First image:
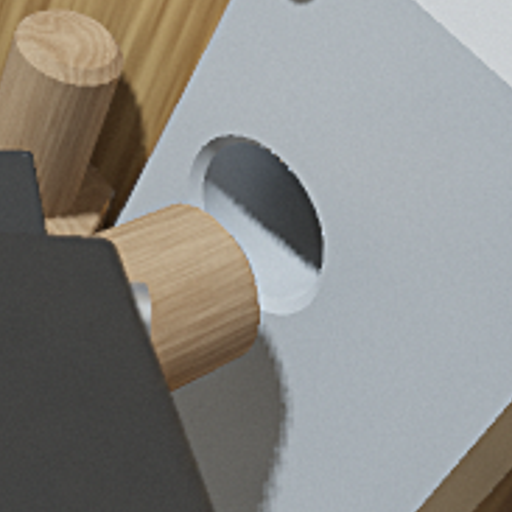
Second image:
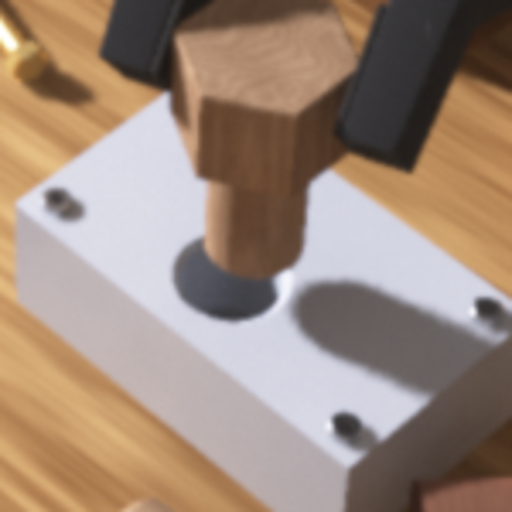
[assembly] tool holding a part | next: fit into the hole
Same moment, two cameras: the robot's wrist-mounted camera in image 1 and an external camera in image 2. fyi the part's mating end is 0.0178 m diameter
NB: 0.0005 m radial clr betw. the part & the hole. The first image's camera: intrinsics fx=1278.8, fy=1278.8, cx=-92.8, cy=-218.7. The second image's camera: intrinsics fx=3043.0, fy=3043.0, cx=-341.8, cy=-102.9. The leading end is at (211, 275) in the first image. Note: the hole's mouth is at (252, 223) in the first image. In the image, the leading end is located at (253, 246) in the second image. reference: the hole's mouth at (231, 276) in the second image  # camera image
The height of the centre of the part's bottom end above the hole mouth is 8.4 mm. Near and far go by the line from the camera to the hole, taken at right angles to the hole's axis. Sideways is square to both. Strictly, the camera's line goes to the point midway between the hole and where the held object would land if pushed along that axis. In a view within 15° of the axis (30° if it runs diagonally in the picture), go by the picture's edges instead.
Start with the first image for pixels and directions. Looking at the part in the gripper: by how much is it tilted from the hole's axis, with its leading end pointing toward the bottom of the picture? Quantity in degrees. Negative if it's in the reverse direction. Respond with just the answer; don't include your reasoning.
0
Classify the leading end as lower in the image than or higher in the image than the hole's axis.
lower
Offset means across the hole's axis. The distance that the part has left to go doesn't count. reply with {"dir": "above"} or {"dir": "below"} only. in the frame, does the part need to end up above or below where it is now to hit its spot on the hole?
{"dir": "above"}
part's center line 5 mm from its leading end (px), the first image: (180, 289)
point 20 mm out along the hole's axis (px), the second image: (235, 204)
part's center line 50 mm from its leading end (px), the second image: (266, 55)
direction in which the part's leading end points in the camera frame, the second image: [0.09, 0.72, 0.69]
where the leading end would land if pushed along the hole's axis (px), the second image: (251, 276)
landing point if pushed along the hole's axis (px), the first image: (260, 254)
